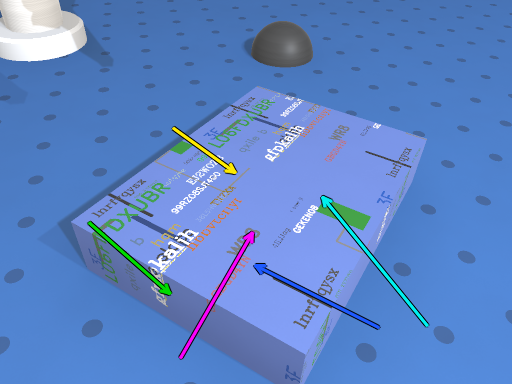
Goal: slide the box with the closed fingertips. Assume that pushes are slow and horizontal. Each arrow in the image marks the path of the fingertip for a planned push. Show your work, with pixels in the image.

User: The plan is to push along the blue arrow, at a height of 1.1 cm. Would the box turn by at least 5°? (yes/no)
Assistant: Center of mass: (271, 198)
Path: (378, 327) to (255, 265)
Looking along the push, its line passes 4.2 cm left of the center of mass.
Pushing on the left turns it clockwise.
Answer: yes
